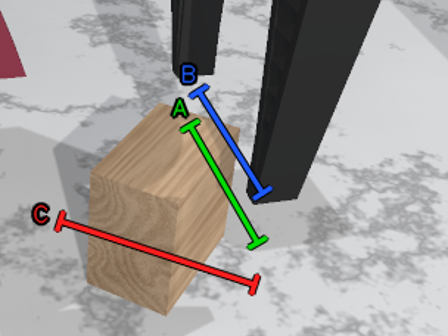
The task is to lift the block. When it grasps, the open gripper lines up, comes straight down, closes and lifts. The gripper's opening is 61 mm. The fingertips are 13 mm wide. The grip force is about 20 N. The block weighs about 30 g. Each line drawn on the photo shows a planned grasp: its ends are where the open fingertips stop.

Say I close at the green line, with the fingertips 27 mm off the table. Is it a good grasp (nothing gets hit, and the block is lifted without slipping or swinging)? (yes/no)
no
